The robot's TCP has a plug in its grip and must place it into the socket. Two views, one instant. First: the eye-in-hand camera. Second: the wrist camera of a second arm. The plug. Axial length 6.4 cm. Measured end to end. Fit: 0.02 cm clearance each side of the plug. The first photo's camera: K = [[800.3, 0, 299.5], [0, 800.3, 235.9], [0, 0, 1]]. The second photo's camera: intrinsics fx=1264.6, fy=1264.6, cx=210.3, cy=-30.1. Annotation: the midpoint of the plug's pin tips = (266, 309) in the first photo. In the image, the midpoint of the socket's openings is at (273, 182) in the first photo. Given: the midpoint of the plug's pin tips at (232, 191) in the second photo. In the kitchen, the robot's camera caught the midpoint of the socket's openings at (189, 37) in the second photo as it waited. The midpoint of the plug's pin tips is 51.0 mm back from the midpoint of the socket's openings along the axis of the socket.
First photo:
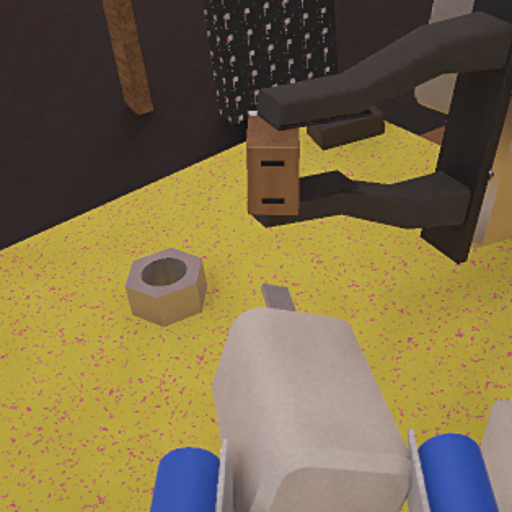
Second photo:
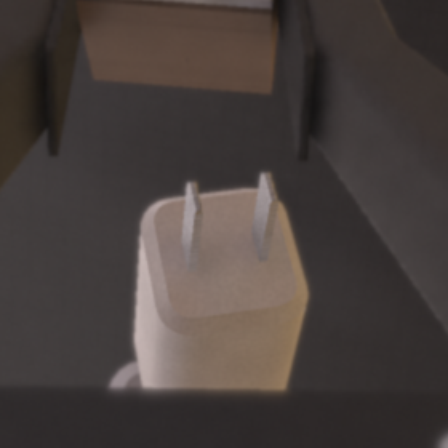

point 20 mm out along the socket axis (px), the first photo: (272, 221)
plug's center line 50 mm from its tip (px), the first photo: (313, 460)
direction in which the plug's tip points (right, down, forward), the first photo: [-0.21, -0.49, 0.84]
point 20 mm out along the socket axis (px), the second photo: (196, 108)
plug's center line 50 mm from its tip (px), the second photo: (211, 340)
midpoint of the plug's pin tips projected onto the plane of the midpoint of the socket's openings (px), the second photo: (223, 33)
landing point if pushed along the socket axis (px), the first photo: (269, 195)
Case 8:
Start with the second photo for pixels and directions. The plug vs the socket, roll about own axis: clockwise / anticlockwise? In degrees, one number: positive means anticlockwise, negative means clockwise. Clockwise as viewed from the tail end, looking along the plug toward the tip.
-18
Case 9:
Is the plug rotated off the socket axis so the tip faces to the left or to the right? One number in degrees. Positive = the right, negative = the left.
7
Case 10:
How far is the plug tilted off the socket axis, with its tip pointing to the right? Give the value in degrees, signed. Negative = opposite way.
7
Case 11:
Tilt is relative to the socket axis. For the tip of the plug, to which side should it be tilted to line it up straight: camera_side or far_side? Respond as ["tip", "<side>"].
["tip", "camera_side"]
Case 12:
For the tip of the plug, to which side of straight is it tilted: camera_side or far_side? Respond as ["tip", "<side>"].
["tip", "far_side"]
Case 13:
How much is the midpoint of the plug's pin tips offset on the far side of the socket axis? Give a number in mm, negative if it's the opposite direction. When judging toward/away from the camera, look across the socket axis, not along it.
0
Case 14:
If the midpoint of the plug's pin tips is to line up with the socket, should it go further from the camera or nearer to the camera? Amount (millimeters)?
0 mm
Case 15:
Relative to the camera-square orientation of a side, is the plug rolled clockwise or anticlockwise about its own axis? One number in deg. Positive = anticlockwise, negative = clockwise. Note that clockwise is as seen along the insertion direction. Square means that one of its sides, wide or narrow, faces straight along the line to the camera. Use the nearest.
-19
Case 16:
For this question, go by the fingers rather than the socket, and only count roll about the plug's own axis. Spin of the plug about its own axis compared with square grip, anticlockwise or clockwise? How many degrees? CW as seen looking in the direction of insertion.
clockwise, 21 degrees
